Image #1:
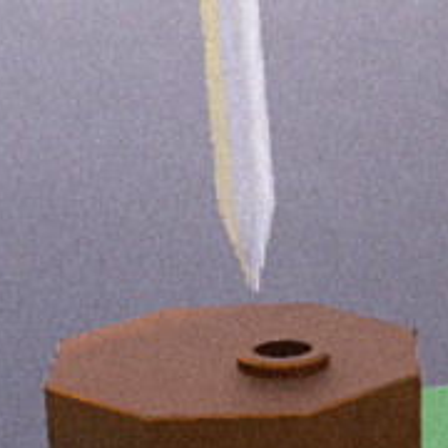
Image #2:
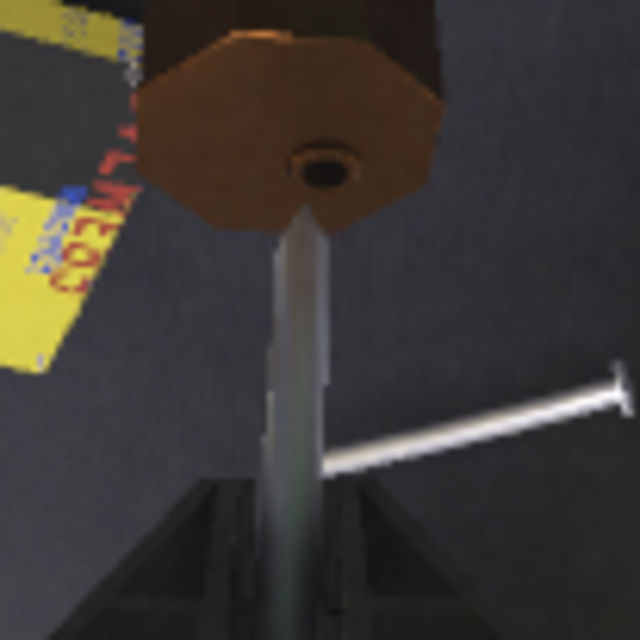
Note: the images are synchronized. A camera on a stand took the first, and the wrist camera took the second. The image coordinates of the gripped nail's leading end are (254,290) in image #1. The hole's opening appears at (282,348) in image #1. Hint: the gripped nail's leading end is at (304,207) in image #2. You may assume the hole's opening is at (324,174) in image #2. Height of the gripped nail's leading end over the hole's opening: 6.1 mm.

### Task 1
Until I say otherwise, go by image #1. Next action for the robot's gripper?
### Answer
Tilt the gripped nail's tail end 3° right and 17° toward the camera, pivoting on its tip. Shift the gripped nail 2.7 mm right and 0.7 mm toward the camera. Then slide it straight in.
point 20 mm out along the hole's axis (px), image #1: (275,154)
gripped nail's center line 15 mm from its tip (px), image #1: (241,141)
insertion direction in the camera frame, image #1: [0.05, 0.92, 0.39]
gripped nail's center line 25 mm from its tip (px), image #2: (299,330)
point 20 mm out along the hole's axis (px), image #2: (327,301)
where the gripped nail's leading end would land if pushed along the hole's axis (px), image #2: (304,170)
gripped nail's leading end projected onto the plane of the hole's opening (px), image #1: (256,348)

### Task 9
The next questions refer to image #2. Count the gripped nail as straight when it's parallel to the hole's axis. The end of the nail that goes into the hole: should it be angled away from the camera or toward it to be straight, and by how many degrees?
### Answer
Toward the camera, 18°

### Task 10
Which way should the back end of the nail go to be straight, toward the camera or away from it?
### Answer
Away from the camera, by 18°.
